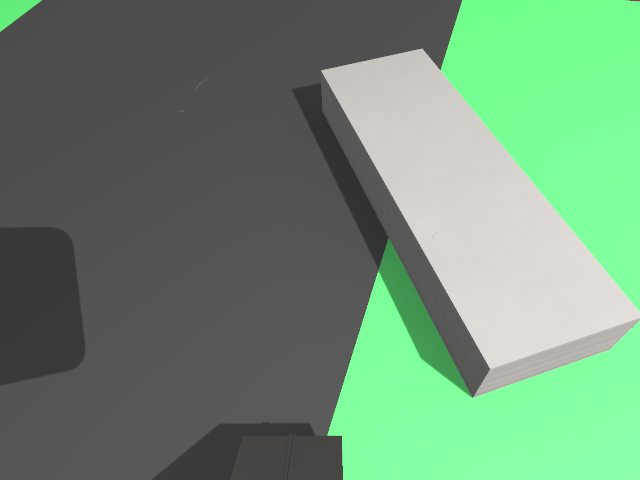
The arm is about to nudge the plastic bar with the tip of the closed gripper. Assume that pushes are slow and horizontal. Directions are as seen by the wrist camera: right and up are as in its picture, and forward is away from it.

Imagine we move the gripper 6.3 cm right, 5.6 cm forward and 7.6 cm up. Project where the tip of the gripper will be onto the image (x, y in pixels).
(484, 162)

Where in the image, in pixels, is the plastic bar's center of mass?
(442, 187)

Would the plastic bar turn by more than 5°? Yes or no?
Yes
